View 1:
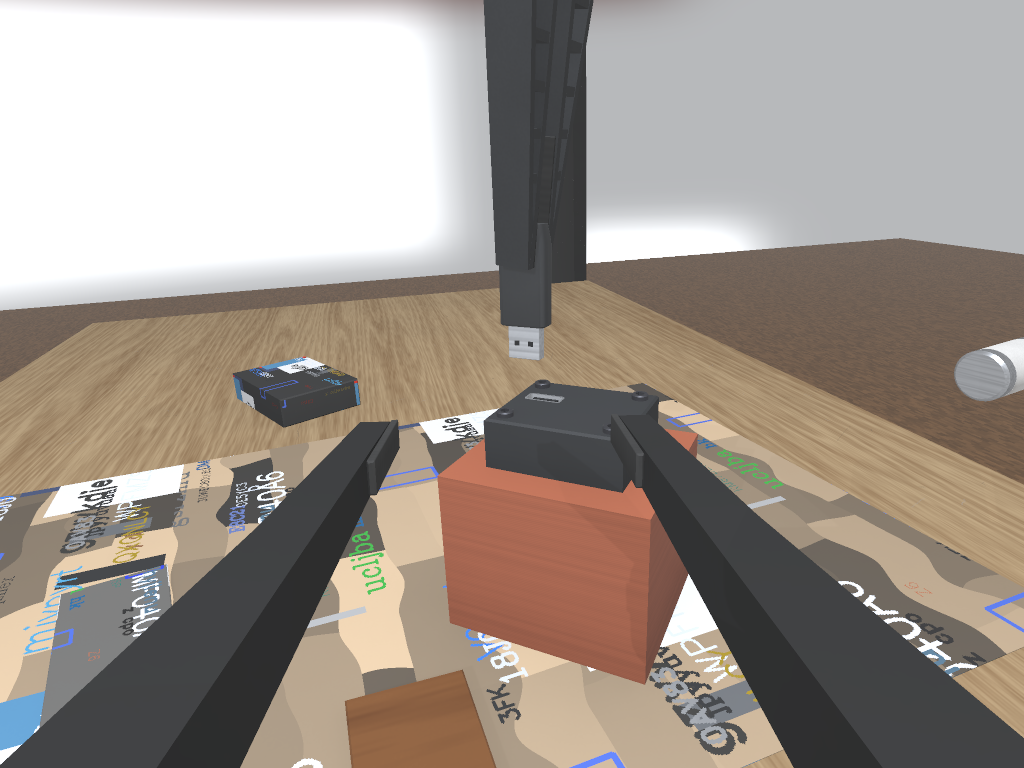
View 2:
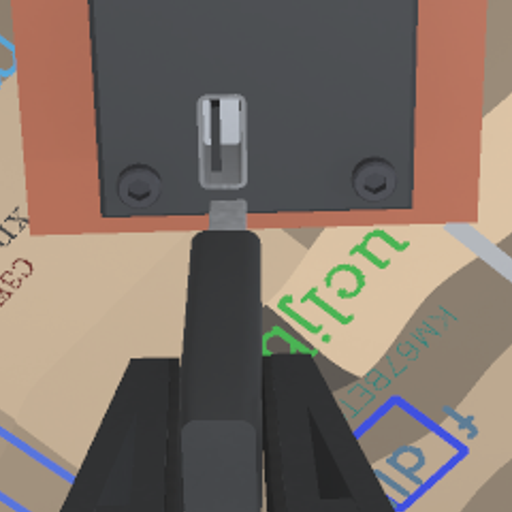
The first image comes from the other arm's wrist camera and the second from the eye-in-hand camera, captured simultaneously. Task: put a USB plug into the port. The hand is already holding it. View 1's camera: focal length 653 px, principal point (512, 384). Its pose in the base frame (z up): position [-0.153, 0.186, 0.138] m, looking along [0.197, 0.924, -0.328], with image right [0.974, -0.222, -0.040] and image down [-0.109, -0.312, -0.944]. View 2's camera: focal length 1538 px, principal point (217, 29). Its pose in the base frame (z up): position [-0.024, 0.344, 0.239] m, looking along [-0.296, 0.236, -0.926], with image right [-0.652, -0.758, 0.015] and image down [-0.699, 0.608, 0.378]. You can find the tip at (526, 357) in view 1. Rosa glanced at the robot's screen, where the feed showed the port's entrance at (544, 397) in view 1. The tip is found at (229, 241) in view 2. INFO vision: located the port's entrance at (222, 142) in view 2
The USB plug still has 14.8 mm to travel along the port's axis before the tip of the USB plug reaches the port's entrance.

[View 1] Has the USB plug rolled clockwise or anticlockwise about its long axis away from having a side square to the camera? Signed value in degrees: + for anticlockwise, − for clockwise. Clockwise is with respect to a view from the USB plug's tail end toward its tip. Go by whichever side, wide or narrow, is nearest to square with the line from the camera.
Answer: -25

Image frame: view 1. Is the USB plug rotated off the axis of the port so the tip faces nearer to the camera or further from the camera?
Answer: nearer

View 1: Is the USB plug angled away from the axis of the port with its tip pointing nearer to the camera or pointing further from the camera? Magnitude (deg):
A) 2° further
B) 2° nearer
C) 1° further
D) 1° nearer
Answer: B

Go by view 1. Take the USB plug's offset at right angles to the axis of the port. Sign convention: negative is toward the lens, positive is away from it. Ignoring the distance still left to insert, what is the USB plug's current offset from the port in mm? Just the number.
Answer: 2.4

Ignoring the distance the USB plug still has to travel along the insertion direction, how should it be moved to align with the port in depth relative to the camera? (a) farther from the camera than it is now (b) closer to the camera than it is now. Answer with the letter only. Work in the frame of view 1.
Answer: b

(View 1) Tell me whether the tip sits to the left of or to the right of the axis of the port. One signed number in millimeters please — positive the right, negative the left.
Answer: -6.1
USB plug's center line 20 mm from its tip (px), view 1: (525, 302)
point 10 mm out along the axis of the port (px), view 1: (544, 371)
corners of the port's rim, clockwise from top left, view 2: (202, 99), (240, 98), (242, 183), (204, 184)
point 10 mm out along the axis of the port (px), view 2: (223, 177)
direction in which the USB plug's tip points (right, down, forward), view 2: [0.03, -0.38, 0.92]
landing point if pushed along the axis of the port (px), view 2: (226, 185)
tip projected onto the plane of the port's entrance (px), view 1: (527, 396)
